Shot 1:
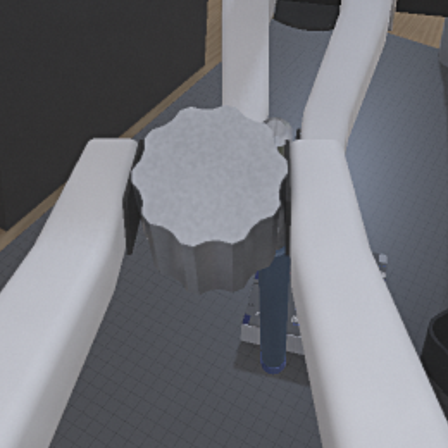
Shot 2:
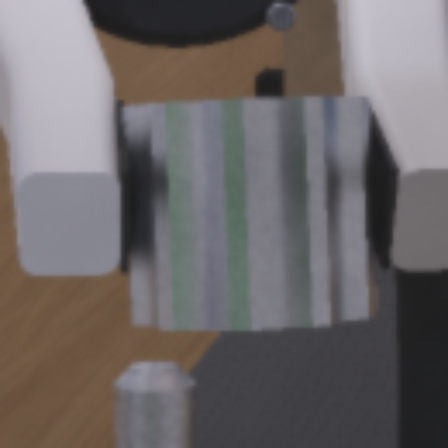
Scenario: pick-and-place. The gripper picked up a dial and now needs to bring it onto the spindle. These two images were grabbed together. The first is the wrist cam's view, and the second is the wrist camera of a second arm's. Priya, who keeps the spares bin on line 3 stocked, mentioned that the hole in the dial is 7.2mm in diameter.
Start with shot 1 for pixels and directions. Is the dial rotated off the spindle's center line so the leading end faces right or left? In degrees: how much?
left, 2°
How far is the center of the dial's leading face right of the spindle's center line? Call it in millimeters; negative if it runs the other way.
-12
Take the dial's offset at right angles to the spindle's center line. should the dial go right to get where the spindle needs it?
yes
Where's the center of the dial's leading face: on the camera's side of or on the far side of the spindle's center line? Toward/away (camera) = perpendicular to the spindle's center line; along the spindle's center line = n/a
camera's side
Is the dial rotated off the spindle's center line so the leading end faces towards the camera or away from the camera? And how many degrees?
away, 3°
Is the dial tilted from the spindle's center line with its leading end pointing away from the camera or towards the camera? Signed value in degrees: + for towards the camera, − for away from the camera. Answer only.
-3
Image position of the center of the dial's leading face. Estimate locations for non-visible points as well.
(213,225)
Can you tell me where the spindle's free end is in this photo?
(275,127)
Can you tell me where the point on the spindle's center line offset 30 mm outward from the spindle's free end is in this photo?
(276,31)
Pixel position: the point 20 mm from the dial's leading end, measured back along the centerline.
(210,174)
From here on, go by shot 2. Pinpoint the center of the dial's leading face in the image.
(255,316)
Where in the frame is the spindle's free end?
(154,365)
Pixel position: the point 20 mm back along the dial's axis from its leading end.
(247,113)
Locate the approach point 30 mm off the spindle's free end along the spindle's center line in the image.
(153,7)
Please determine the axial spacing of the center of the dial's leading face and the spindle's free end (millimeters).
1 mm
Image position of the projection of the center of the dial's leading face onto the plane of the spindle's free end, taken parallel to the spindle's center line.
(255,324)
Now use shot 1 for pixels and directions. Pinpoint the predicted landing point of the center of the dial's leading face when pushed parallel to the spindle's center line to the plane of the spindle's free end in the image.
(214,227)
